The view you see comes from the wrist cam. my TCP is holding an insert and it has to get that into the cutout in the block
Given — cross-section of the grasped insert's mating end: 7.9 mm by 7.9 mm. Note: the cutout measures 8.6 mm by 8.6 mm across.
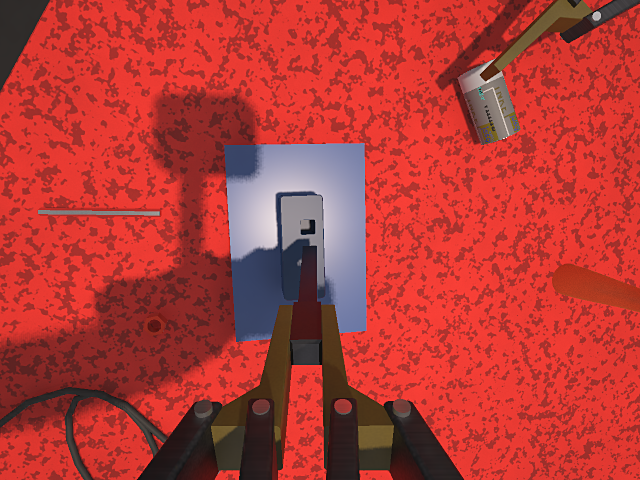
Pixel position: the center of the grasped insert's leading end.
(309, 252)

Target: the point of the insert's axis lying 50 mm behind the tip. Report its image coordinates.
(308, 301)

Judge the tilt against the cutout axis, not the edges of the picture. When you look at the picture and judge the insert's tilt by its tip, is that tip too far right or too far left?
The tip is too far right.

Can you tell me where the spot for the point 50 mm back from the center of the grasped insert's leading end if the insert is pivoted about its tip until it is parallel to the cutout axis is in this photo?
(326, 271)

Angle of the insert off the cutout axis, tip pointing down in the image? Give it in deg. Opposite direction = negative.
-15.5

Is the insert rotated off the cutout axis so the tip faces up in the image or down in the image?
up

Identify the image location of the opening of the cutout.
(307, 227)

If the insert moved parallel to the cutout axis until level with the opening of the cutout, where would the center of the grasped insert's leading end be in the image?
(306, 247)

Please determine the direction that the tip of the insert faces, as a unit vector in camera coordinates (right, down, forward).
[0.01, -0.39, 0.92]

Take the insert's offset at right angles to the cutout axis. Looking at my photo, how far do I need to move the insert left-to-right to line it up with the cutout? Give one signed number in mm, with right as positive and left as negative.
+1.1 mm

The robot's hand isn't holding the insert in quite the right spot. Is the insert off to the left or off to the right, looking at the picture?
It's off to the left.

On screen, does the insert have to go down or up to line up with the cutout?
Up

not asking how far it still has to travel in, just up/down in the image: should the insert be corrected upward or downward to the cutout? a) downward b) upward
b

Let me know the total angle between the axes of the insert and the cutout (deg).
17.8°
